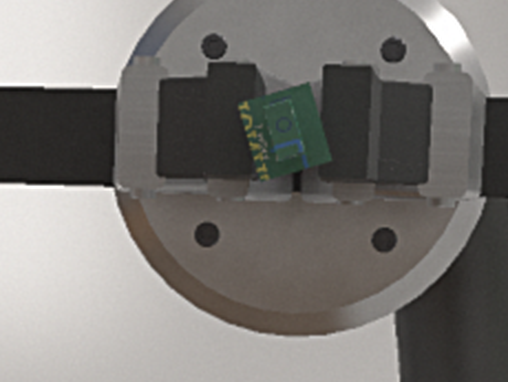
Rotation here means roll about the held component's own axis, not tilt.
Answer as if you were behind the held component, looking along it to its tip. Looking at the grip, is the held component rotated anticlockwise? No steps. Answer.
no
